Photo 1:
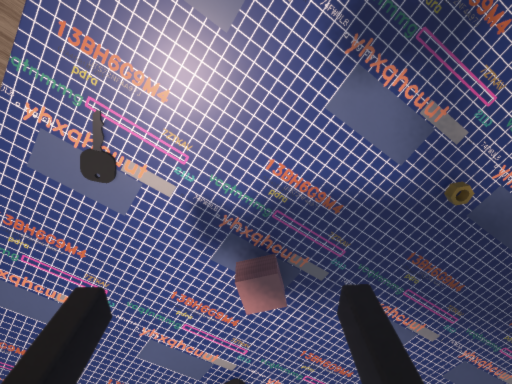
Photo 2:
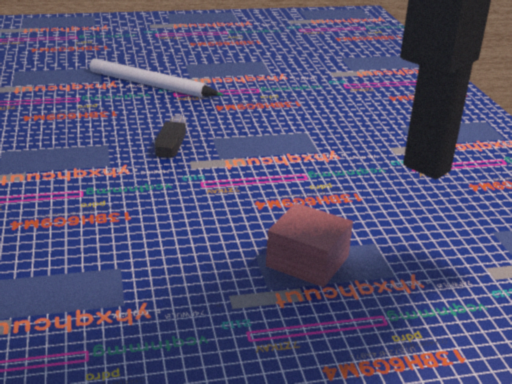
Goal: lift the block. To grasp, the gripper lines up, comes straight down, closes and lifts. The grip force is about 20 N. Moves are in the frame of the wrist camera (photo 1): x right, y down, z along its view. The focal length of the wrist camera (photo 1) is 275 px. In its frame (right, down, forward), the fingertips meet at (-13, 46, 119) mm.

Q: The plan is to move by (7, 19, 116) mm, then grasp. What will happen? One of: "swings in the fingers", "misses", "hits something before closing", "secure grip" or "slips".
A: slips
